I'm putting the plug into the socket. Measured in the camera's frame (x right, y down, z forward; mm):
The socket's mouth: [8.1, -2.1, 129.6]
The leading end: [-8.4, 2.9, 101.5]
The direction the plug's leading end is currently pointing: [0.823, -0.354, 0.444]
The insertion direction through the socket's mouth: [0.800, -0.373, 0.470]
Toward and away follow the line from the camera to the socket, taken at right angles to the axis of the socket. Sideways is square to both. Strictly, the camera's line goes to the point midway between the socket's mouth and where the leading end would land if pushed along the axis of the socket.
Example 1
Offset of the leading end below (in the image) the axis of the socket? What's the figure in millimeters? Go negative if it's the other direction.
-2
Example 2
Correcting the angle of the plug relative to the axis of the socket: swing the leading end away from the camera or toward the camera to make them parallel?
Away
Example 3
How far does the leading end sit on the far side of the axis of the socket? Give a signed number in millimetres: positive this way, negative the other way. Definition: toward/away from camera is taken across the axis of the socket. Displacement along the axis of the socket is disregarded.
-17
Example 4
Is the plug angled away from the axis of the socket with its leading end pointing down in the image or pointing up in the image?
Down
